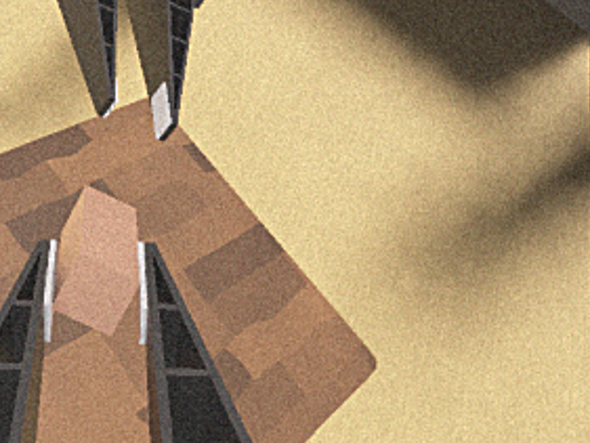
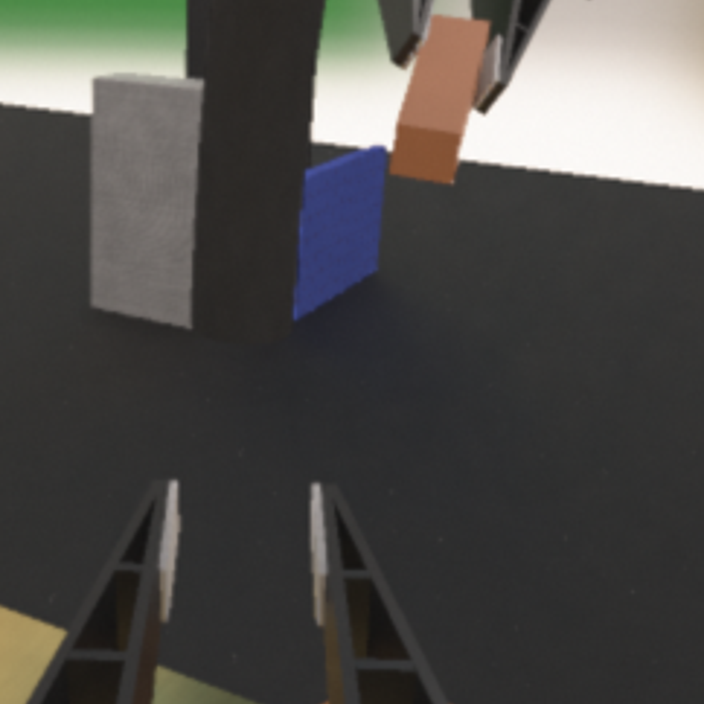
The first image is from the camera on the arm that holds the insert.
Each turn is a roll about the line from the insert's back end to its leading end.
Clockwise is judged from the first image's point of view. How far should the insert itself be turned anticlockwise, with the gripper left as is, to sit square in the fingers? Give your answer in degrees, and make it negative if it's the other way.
26
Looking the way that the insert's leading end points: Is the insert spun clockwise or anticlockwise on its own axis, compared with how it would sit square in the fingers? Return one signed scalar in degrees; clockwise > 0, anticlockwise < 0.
26
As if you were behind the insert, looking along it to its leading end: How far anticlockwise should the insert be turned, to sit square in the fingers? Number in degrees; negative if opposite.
26
